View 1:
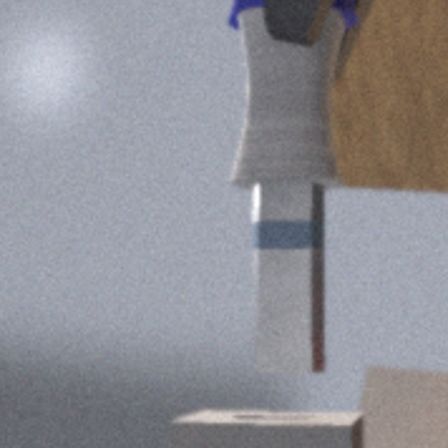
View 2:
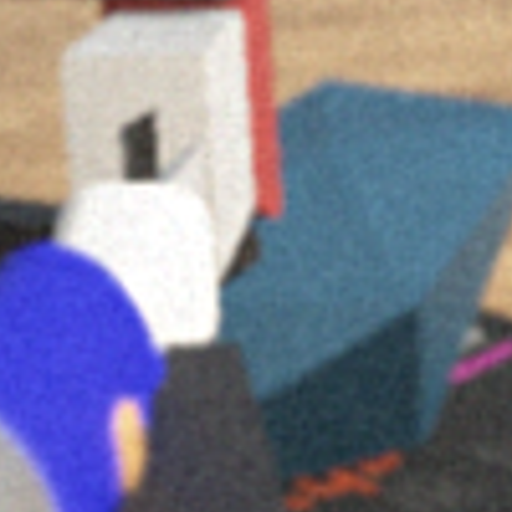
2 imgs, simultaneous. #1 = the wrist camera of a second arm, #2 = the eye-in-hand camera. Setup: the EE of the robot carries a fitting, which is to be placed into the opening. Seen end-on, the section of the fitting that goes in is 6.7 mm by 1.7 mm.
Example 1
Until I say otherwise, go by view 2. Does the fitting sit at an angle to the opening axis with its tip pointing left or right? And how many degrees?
1 deg right
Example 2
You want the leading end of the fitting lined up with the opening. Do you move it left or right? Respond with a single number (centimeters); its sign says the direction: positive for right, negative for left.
-0.39
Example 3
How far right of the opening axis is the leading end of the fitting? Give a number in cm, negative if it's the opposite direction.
0.39
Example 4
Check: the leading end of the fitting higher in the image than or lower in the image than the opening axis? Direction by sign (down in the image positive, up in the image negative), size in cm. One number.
0.05
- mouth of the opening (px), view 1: (271, 417)
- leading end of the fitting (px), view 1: (287, 372)
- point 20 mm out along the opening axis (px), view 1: (272, 183)
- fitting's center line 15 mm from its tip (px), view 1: (286, 204)
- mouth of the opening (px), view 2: (140, 168)
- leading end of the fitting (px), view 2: (192, 192)
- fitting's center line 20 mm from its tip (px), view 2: (123, 292)
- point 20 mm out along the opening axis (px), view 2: (71, 260)
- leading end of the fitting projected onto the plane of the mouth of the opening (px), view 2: (201, 177)
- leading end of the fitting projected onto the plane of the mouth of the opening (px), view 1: (287, 413)
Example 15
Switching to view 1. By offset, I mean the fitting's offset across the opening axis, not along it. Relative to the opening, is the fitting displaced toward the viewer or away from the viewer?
Away from the viewer
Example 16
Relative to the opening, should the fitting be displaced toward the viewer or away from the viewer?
Toward the viewer
